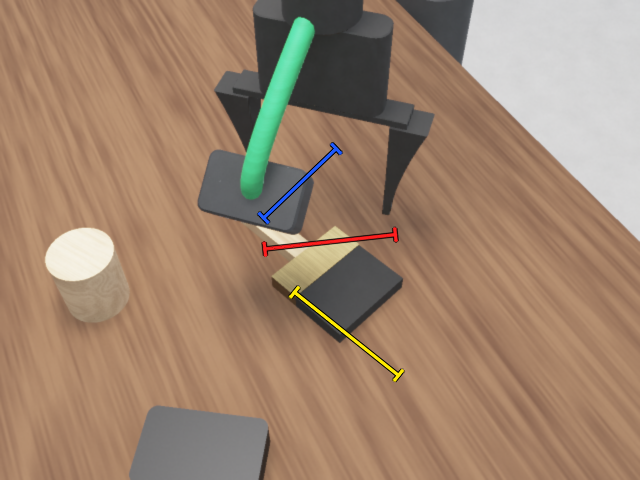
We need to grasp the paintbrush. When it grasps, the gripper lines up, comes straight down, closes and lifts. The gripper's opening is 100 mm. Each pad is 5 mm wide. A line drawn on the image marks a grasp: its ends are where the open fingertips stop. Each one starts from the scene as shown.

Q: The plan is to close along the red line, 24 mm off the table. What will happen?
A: The fingers miss it, and close on air.

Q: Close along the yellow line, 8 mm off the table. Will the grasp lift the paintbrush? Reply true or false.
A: false
